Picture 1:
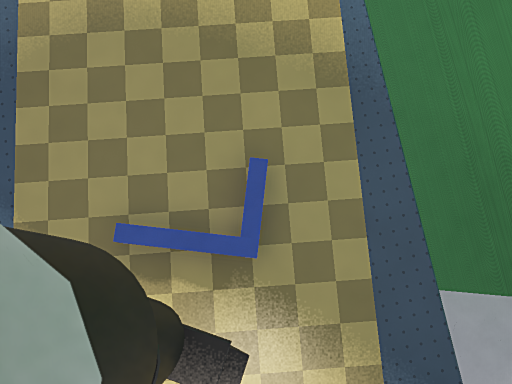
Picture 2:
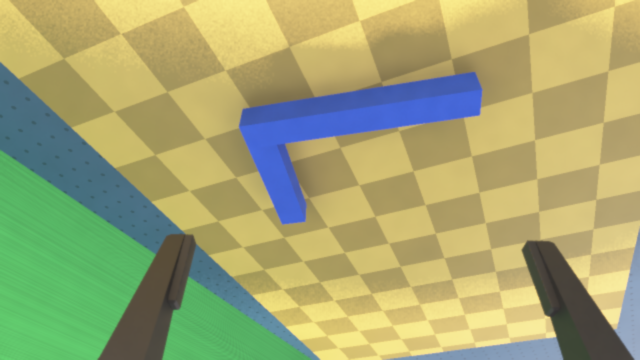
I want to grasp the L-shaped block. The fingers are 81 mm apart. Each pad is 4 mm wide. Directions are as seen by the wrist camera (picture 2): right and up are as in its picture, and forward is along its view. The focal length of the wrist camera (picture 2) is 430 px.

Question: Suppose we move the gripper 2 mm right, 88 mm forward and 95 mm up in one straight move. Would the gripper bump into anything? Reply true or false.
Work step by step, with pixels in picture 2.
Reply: Path of the gripper's tip: [359, 241] to [345, 2]
Height above the table: 121 mm to -8 mm
After 122 mm, a finger hits the table at [252, 12].
Answer: true

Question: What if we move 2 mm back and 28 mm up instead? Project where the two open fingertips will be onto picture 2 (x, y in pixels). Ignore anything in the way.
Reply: [192, 125] and [527, 131]

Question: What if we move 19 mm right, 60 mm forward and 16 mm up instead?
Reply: [289, 177] and [498, 180]

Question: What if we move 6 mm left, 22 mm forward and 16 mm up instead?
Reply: [197, 174] and [468, 179]
